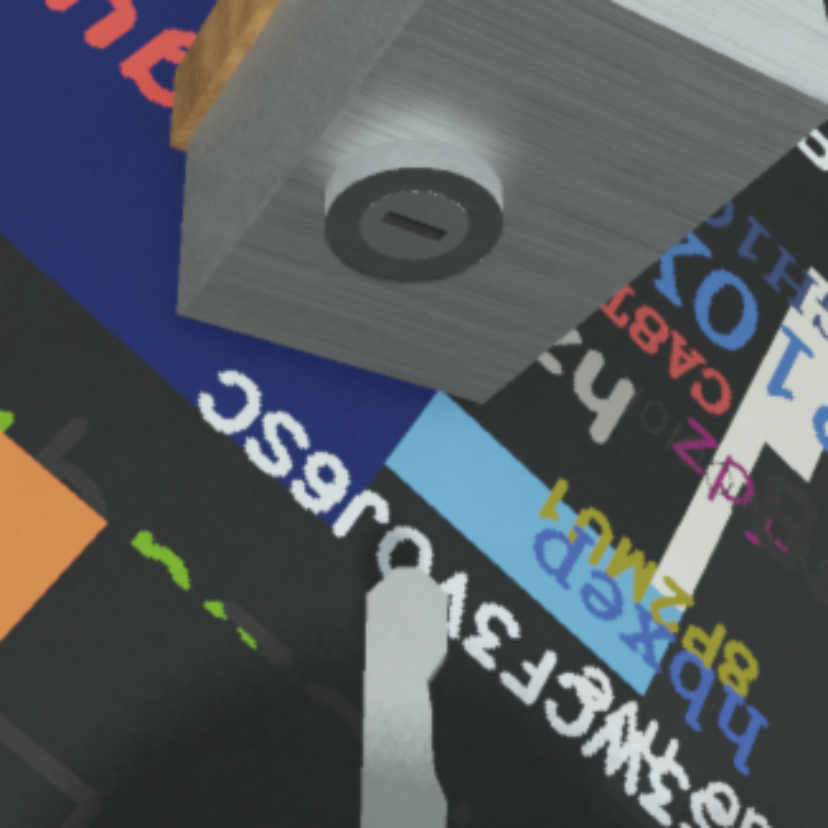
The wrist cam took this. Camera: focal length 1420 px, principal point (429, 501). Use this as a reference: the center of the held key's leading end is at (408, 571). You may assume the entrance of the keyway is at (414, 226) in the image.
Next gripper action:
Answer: Twist the held key 30.3 degrees clockwise, as seen from its rear end. Shift the held key 1.7 mm to the right and 15.2 mm away from the viewer. Then slide it straight in.
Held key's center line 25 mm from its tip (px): (405, 809)
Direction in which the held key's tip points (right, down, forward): [0.00, -0.88, 0.47]
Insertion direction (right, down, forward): [-0.03, -0.89, 0.45]
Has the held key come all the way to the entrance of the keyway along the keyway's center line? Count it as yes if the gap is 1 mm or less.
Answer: No
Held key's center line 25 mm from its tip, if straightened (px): (413, 811)
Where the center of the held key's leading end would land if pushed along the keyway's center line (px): (398, 148)
